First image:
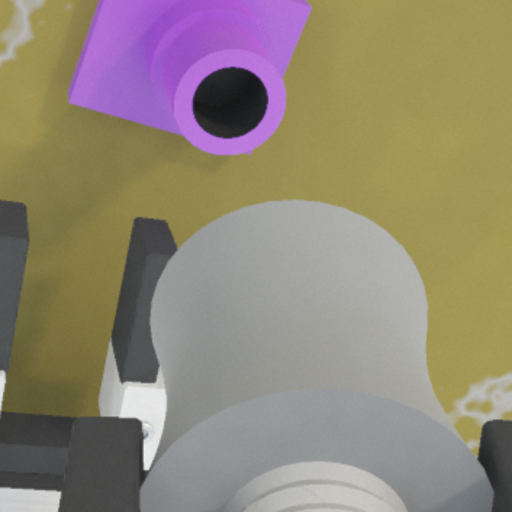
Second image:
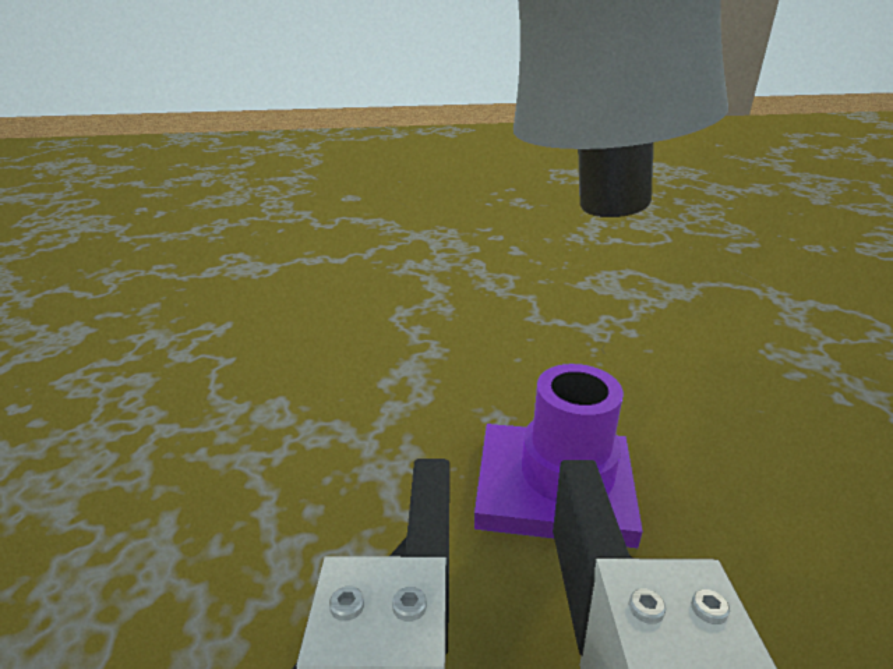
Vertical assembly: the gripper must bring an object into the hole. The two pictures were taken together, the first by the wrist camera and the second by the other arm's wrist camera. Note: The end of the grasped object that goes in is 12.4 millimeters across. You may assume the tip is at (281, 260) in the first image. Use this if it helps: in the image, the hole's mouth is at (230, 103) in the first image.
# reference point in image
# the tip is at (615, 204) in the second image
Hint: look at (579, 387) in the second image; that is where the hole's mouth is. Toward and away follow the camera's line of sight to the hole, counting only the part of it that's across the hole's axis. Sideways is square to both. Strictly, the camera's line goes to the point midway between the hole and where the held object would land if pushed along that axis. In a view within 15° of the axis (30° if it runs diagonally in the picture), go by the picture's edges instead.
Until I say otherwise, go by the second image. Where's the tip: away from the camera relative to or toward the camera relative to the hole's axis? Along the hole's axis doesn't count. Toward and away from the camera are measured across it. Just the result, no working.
toward
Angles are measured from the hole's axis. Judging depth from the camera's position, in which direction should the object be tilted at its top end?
Away from the camera's position
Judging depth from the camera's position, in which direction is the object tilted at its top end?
Toward the camera's position
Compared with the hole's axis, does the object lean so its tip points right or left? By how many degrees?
right, 8°
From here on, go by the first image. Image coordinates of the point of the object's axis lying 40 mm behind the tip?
(304, 456)
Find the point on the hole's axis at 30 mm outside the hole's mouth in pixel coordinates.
(266, 178)
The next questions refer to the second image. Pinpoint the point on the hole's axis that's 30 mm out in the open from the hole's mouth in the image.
(596, 268)
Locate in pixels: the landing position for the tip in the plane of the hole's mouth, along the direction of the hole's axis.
(584, 401)
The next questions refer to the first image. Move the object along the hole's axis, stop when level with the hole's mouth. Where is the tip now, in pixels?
(224, 130)
